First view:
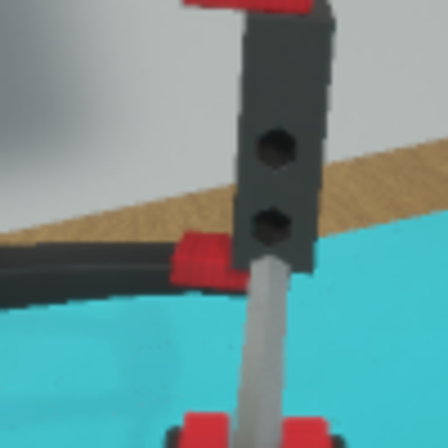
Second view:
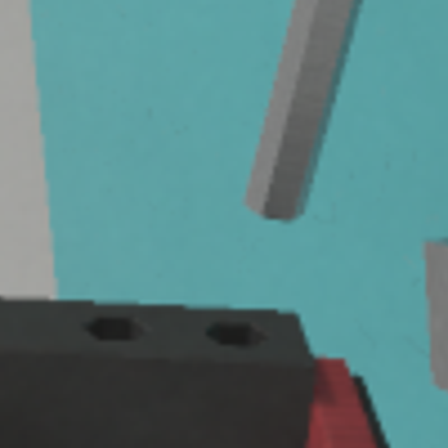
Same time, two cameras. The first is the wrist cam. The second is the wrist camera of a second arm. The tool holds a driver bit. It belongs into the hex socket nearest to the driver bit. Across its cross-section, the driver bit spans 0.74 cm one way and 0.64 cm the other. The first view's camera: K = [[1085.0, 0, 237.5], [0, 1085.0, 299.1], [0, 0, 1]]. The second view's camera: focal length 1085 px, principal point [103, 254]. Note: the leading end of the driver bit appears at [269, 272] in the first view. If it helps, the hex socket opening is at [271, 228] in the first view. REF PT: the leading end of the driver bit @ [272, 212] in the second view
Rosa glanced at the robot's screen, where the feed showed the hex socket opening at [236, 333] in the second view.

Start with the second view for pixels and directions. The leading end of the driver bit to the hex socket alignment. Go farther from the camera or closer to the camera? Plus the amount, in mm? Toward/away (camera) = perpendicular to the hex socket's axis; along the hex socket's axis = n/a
closer, 0.5 mm
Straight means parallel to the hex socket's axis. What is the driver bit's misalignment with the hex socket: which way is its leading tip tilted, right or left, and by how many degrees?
Left, 9 degrees
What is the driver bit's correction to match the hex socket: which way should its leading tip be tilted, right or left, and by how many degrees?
Right, 9 degrees
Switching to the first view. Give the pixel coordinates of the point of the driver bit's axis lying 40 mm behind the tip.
[259, 408]
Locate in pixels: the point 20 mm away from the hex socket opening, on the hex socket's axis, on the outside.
[269, 264]
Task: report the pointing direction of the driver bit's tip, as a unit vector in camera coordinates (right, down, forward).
[0.06, -0.50, 0.86]
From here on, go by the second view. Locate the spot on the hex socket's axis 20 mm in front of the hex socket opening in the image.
[250, 177]
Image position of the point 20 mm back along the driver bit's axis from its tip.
[316, 46]
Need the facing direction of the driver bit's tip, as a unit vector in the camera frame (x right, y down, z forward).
[-0.19, 0.92, 0.35]
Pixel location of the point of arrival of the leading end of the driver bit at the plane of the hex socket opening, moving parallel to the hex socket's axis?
[260, 334]
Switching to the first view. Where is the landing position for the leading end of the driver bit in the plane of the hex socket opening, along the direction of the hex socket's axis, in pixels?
[270, 243]
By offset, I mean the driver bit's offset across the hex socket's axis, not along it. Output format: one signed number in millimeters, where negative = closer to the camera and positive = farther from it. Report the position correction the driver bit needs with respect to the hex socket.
-3.0
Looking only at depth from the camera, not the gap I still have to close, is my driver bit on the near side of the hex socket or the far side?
It's on the far side.
